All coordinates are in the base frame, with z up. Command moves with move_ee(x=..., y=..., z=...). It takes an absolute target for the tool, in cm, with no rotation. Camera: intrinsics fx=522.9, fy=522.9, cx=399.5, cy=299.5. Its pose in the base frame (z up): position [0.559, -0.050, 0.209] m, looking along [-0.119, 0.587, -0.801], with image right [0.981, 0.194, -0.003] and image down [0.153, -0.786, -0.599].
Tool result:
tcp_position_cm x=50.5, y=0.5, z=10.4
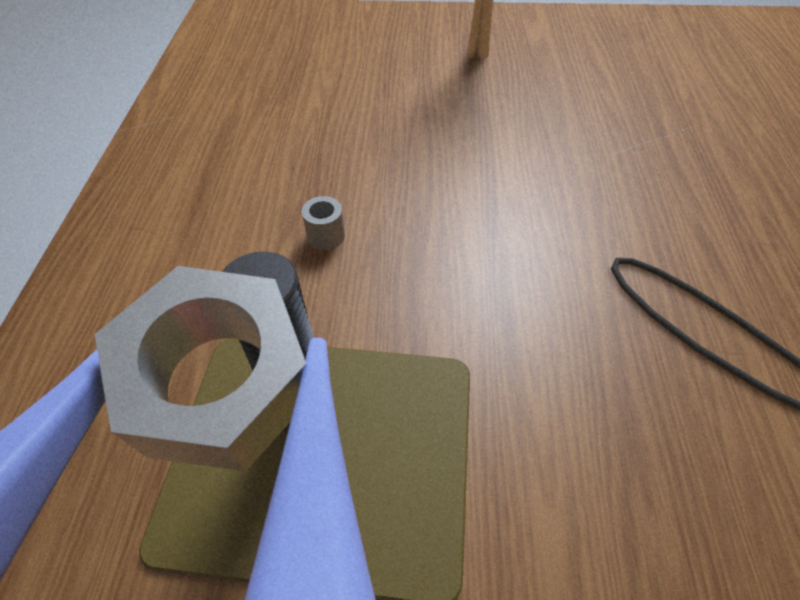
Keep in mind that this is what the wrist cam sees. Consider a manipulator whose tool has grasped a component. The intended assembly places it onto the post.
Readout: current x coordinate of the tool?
50.5 cm
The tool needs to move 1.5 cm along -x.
move_ee(x=49.0, y=0.5, z=10.4)
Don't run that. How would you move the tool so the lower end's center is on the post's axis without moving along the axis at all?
move_ee(x=50.0, y=4.1, z=10.4)
